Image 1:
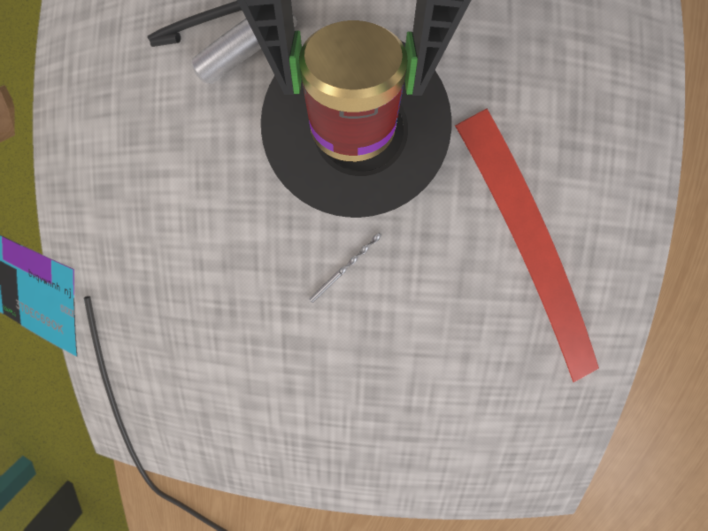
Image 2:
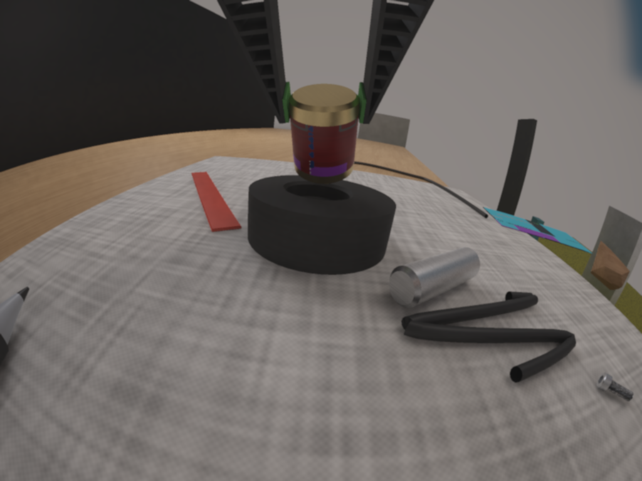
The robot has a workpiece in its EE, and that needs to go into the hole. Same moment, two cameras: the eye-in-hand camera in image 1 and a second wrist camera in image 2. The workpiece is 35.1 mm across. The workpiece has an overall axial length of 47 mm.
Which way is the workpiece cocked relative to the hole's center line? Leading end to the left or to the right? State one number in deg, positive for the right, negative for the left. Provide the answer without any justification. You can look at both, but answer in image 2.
6
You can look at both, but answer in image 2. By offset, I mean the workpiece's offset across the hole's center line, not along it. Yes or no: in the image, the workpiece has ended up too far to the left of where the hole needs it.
No
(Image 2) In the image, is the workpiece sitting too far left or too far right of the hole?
Right
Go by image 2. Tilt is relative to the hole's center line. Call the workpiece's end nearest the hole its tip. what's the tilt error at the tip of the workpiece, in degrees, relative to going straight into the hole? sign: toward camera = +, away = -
-29°
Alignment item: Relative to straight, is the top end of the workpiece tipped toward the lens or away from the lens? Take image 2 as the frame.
The top end is tipped 29° toward the lens.
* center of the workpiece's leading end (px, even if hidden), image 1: (352, 126)
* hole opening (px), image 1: (360, 129)
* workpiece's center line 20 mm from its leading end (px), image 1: (353, 99)
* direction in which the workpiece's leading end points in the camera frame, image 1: [-0.01, 0.21, 0.98]
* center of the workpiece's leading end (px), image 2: (323, 166)
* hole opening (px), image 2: (318, 189)
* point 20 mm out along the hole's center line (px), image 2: (322, 157)
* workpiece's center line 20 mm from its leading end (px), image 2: (324, 138)
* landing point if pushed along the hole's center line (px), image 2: (320, 189)
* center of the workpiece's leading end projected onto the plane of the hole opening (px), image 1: (356, 128)
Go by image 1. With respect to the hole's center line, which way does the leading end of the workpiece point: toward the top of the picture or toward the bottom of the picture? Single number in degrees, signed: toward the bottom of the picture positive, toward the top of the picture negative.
28
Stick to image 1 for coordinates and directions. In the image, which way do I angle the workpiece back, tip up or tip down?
Tip up
